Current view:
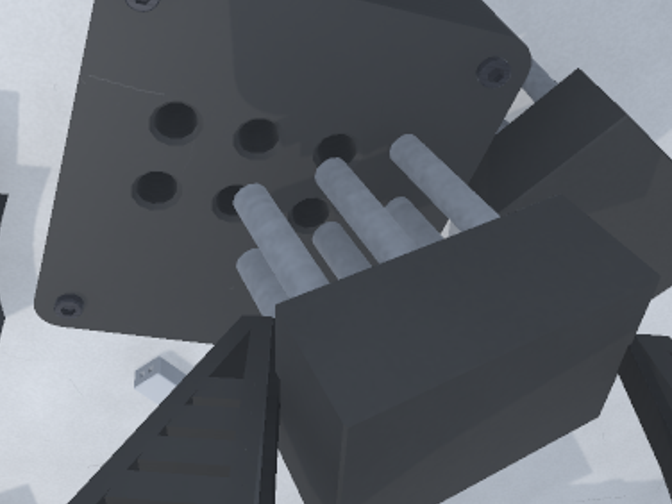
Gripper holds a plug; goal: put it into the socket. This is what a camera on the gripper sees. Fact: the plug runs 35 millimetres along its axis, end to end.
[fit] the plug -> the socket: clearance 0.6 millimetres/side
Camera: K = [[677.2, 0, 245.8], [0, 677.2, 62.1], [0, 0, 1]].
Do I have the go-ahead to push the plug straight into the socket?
Not yet. Swing the plug's tail end 18° left and 6° toward the camera, pivoting on its leading end. Twist it 18° clockwise, as seen from its tail end. Move the plug 10 mm left and 5 mm toward the camera. Then guide it straight in.

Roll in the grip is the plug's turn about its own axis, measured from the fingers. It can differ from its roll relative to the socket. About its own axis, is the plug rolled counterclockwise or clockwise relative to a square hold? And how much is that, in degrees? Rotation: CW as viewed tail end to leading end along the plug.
clockwise, 1°

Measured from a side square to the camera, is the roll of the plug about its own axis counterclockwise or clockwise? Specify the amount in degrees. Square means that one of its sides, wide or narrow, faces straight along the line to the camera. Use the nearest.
clockwise, 29°

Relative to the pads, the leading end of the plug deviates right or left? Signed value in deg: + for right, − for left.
-29
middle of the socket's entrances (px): [247, 172]
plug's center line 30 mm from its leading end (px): [466, 383]
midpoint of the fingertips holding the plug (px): [446, 340]
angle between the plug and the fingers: 29°
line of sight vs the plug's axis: 52°
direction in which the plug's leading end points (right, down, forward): [-0.40, -0.48, 0.78]
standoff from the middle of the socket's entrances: 5 mm
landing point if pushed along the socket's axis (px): [321, 181]
